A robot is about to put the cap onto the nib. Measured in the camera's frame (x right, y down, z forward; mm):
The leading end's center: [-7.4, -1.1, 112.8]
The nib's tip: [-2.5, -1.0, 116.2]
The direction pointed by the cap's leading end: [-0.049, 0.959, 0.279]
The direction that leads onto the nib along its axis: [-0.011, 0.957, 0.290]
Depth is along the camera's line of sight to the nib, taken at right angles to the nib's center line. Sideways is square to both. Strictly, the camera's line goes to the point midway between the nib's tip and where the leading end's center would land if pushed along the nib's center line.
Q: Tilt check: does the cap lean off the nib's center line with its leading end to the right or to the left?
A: left

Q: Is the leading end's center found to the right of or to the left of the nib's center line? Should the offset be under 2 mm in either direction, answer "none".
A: left

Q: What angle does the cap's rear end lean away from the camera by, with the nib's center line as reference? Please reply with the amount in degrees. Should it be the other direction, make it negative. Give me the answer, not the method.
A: 1

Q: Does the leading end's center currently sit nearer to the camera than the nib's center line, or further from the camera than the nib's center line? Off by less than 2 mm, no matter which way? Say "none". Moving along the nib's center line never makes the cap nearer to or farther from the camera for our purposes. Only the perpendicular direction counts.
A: nearer
